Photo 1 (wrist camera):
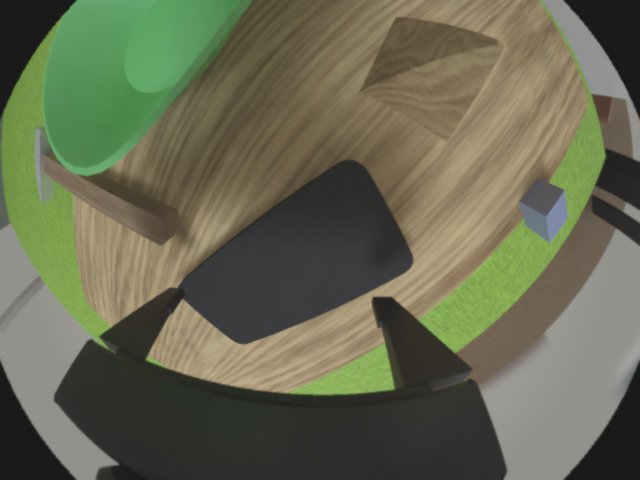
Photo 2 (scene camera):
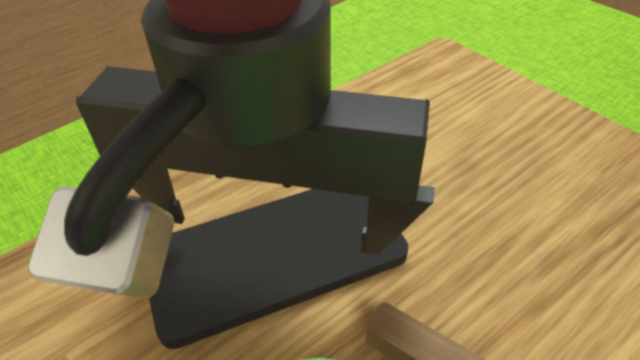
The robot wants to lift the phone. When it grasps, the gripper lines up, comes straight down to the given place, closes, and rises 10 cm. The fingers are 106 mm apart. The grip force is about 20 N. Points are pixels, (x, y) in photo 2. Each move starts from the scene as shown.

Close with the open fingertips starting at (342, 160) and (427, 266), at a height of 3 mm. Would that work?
No

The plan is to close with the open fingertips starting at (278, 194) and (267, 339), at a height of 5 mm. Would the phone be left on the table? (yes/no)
no

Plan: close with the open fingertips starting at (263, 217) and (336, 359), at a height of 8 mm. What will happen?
A finger hits the bowl on the way in.

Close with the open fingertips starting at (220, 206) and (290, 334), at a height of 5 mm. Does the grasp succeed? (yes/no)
yes

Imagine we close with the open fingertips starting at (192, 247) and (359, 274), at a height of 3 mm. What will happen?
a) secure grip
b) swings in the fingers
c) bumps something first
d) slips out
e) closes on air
c

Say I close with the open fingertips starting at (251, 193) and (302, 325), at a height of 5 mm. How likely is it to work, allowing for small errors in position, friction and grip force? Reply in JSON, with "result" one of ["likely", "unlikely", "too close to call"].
{"result": "likely"}

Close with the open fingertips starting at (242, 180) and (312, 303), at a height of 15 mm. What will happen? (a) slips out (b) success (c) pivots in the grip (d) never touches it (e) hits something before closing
d

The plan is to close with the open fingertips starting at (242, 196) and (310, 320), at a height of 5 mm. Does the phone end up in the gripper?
Yes

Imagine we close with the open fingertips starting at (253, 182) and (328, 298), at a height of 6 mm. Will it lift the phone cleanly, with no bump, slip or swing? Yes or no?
Yes

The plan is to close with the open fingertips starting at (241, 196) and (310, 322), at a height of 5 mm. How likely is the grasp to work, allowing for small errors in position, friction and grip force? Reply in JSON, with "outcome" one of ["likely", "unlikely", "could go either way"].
{"outcome": "likely"}
